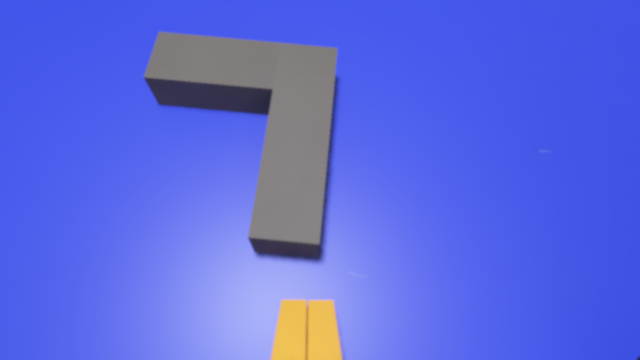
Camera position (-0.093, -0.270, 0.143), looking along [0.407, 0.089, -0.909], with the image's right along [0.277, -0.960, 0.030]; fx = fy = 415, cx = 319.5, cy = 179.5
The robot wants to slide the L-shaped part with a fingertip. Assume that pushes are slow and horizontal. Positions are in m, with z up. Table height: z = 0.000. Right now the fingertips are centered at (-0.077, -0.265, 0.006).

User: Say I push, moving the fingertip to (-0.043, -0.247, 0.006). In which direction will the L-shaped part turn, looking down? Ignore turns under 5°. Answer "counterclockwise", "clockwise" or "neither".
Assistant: neither

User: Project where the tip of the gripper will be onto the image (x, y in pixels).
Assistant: (286, 200)

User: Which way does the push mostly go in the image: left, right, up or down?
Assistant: up

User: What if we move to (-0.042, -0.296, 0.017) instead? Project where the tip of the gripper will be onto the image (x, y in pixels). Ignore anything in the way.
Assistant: (432, 223)

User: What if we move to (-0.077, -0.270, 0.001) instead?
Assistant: (322, 318)

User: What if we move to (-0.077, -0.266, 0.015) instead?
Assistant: (309, 308)
